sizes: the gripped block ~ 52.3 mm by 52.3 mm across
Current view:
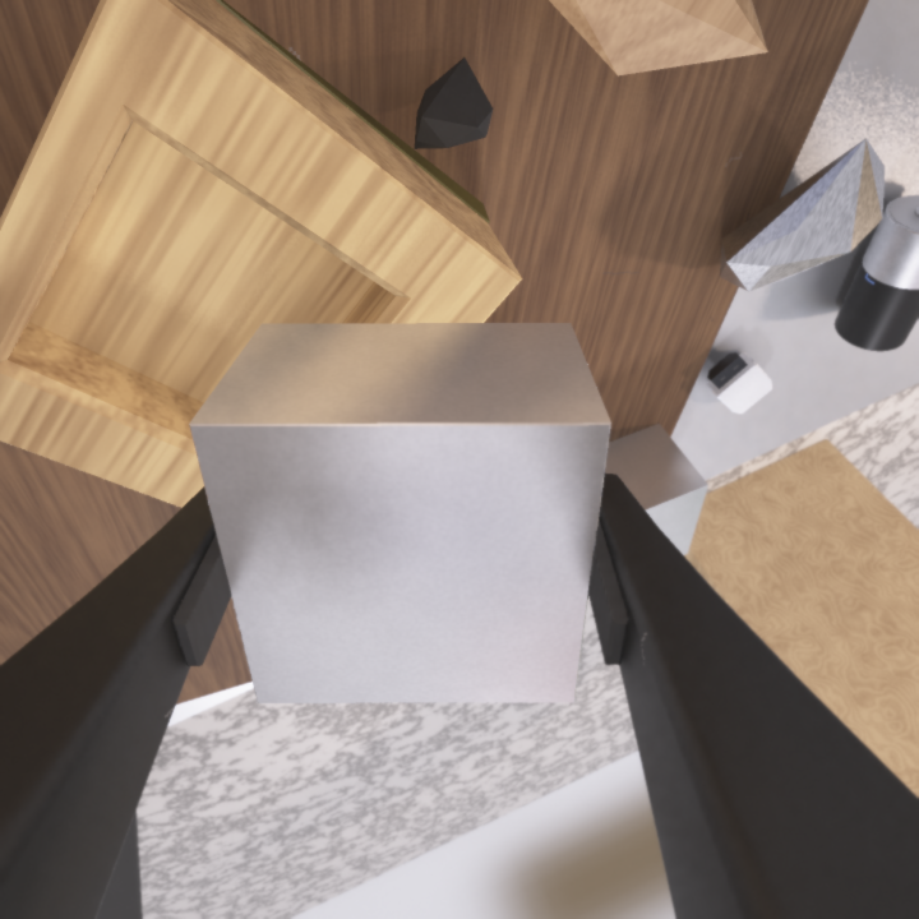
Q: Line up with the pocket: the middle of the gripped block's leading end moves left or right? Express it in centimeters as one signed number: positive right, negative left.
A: -3.86

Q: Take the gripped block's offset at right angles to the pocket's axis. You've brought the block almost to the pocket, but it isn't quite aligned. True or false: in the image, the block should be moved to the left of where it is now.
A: True

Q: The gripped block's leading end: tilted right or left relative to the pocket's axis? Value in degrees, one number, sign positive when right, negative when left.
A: 12

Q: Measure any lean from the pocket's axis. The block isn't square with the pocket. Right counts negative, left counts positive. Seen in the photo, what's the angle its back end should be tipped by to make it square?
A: -12°

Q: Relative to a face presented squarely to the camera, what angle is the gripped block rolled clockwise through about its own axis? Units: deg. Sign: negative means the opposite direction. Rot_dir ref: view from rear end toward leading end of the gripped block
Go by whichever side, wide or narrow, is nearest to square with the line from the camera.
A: -7

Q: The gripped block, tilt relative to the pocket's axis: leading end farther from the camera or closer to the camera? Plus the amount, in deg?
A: 8° farther

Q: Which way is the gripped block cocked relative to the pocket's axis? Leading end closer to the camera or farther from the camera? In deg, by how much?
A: 8° farther

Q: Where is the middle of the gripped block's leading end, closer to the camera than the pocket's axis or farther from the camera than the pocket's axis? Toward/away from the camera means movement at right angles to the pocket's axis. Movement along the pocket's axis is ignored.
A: Farther

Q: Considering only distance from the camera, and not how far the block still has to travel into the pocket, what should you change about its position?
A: Move it closer to the camera
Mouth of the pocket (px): [206, 332]
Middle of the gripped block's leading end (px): [421, 454]
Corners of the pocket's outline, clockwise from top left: [129, 123], [397, 300], [259, 473], [4, 365]
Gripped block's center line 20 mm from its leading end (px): [415, 517]
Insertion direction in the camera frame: [-0.20, -0.64, 0.74]
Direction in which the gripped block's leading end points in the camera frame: [0.00, -0.52, 0.85]
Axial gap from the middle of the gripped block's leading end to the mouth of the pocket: 2.55 cm
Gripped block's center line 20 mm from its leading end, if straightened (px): [440, 530]
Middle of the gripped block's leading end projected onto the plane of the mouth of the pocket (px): [402, 381]
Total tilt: 15°
